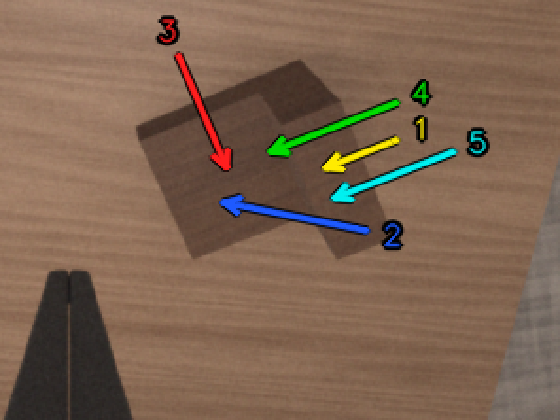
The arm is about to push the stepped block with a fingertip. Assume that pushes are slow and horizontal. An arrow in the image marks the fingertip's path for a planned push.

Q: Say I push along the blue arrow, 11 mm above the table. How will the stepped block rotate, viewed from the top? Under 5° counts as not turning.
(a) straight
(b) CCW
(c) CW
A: c
